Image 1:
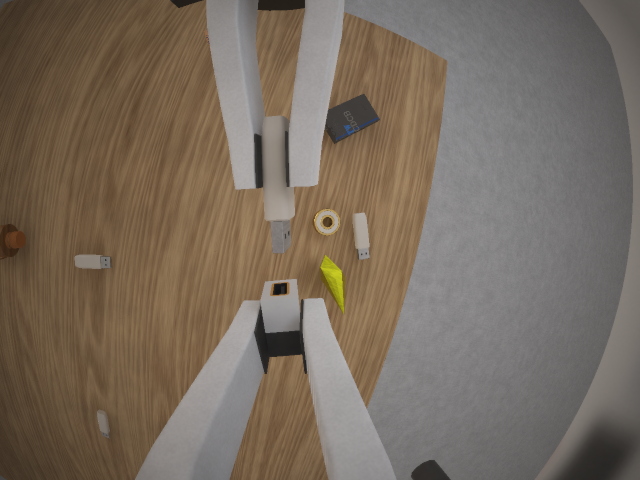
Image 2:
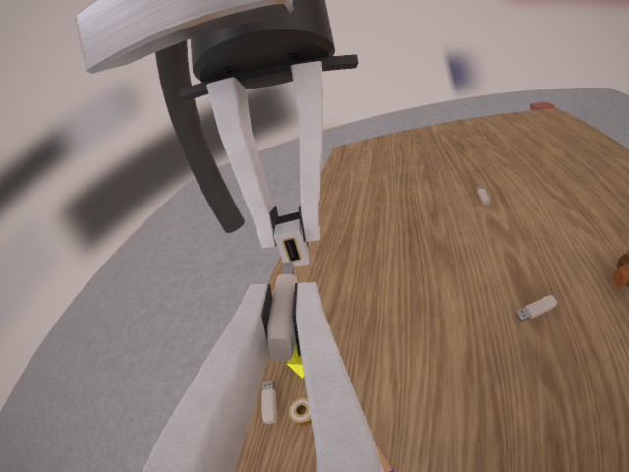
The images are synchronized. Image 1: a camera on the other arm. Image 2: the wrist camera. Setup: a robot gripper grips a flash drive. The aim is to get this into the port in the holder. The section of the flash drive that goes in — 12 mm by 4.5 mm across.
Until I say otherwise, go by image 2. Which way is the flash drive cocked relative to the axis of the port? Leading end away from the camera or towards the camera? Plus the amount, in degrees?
away, 2.2°
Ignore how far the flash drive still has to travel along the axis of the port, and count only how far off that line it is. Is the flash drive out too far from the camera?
Yes
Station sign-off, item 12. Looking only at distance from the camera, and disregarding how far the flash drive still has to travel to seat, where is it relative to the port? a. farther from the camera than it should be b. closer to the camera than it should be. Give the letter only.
a
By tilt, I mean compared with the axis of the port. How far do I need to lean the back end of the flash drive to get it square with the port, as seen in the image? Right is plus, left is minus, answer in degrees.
2.9°
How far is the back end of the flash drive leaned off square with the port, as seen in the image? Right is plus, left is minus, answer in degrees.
-2.9°
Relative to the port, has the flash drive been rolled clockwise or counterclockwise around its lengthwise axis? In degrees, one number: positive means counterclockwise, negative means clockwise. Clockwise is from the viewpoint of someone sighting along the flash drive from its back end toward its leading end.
-13.3
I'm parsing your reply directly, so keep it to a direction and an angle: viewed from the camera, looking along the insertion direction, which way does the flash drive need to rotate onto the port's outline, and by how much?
counterclockwise 13.3°
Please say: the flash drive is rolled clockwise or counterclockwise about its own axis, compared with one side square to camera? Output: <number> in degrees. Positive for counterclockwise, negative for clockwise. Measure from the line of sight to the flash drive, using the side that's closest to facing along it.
8.8
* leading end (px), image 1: (282, 249)
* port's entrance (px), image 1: (280, 288)
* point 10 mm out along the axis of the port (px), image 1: (277, 263)
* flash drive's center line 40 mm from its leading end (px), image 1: (277, 142)
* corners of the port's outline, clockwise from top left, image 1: (274, 283), (286, 282), (286, 294), (272, 295)
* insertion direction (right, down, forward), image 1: [0.07, 0.98, 0.18]
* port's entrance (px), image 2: (292, 250)
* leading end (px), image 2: (289, 272)
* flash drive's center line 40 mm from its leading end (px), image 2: (282, 332)
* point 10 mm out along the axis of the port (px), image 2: (291, 260)
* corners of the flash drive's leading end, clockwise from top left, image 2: (283, 261), (293, 261), (294, 282), (285, 282)
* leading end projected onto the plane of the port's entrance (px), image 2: (289, 256)
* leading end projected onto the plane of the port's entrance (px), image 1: (285, 285)
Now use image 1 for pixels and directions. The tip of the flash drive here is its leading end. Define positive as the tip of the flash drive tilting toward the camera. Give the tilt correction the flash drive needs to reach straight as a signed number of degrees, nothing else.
3.0
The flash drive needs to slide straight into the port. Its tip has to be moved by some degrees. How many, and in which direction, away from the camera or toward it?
3.0 degrees, toward the camera.
